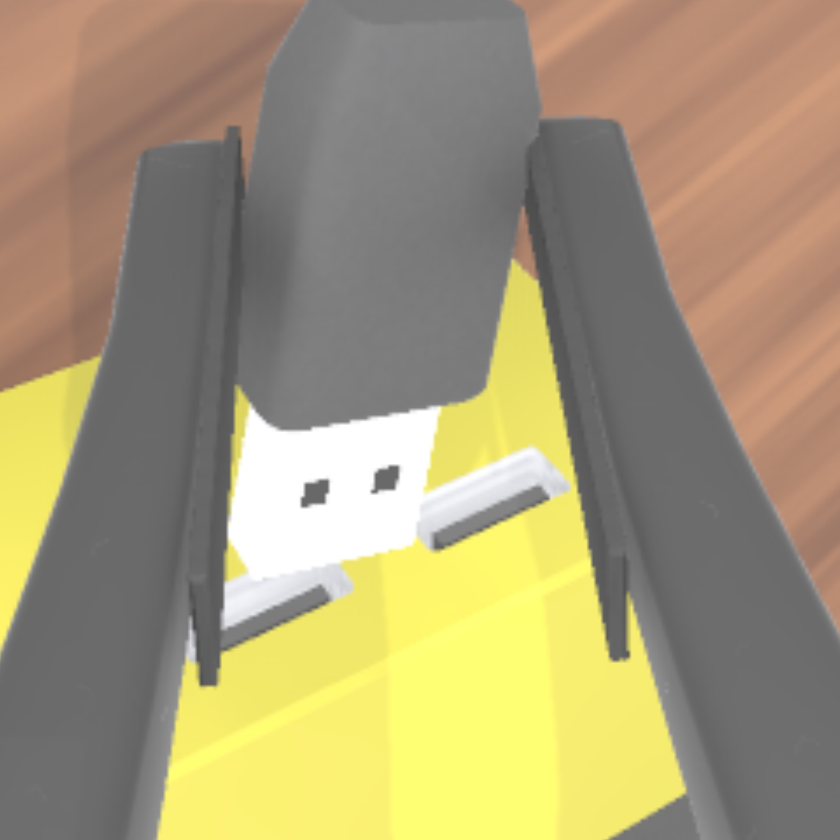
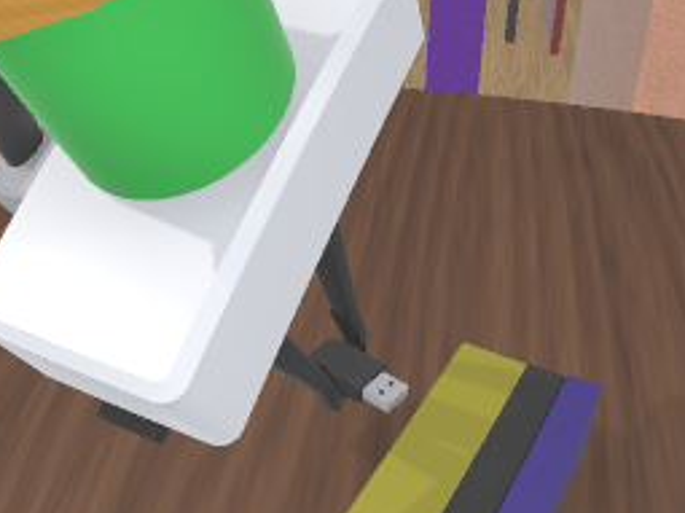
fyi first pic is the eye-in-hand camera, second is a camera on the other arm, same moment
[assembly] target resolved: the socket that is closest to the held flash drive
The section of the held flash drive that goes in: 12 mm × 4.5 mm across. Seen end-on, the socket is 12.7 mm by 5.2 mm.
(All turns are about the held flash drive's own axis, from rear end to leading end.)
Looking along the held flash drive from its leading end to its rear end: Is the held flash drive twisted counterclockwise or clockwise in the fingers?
clockwise
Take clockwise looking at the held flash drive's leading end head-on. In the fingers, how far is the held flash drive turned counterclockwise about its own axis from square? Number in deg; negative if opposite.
-28
